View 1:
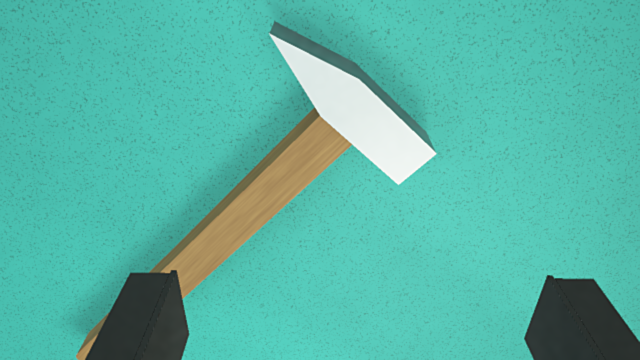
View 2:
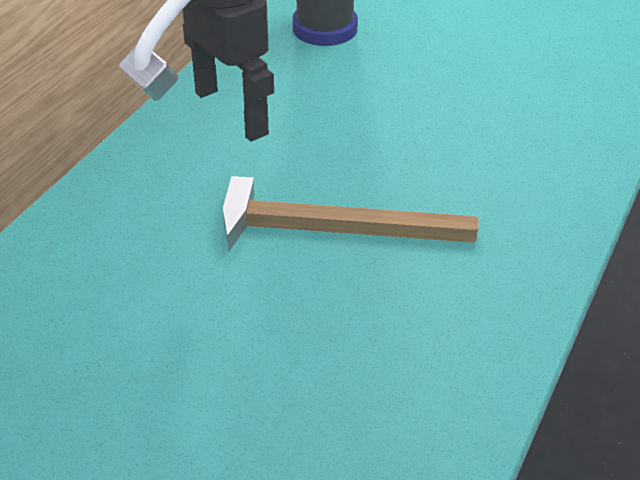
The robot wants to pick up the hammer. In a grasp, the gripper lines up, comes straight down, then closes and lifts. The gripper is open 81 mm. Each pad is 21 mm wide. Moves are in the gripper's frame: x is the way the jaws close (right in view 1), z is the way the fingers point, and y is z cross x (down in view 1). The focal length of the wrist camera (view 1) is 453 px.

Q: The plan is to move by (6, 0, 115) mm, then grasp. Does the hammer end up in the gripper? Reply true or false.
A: false
